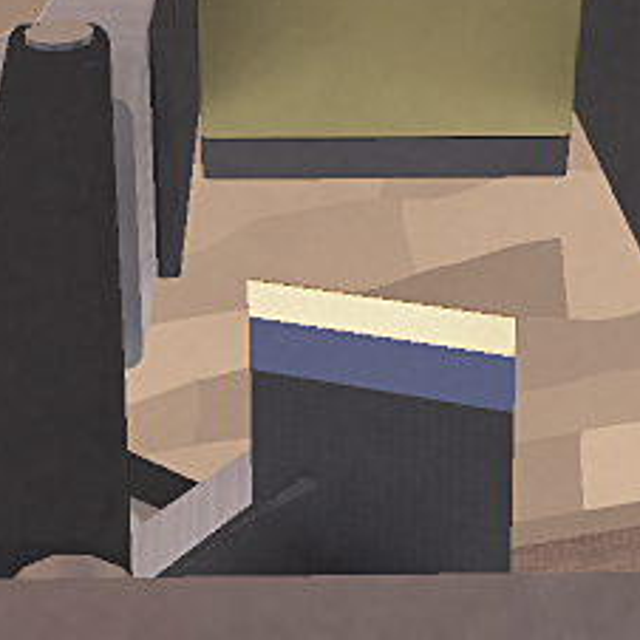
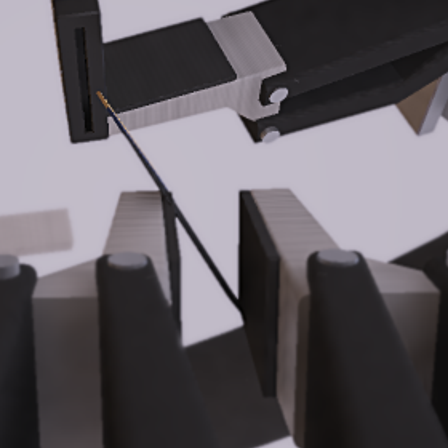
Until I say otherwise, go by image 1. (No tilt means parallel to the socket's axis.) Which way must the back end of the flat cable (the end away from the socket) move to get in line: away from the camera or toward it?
Away from the camera
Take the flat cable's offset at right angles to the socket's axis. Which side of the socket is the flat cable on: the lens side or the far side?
the lens side
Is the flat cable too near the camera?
Yes
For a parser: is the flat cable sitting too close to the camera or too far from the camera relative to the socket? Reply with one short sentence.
It is too close to the camera.
